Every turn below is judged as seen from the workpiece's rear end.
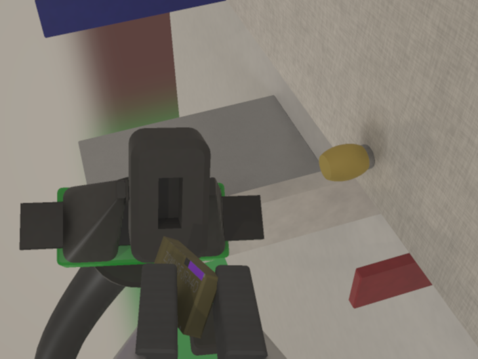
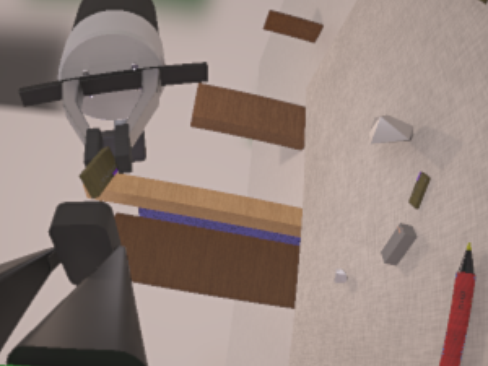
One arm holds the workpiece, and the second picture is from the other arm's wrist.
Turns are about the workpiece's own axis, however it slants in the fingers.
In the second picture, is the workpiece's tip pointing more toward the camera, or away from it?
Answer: toward

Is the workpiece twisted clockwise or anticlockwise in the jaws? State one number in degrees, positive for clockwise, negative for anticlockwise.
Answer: 19

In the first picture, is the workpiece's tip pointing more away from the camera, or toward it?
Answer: away

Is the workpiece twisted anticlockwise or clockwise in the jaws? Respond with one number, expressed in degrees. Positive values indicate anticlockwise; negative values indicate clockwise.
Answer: -19
